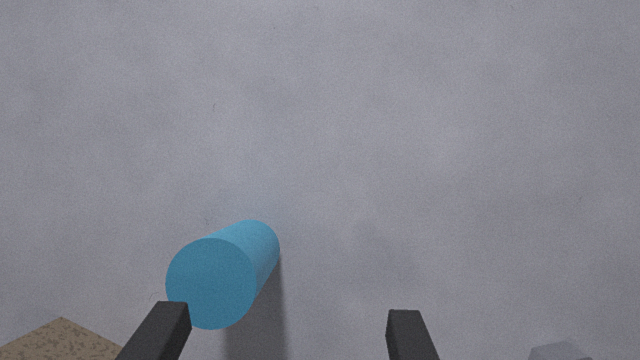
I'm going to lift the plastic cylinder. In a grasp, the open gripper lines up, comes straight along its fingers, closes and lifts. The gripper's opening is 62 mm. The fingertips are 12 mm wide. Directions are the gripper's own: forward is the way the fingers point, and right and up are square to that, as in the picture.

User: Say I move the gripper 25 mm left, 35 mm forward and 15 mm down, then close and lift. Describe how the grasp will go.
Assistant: It's held firmly, and lifts cleanly.

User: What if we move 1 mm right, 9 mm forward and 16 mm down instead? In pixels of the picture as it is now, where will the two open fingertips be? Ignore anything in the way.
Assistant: (208, 329) and (381, 336)

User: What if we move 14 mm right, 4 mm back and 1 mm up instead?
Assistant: (232, 324) and (436, 332)

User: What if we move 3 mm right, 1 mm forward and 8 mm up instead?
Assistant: (195, 295) and (398, 302)
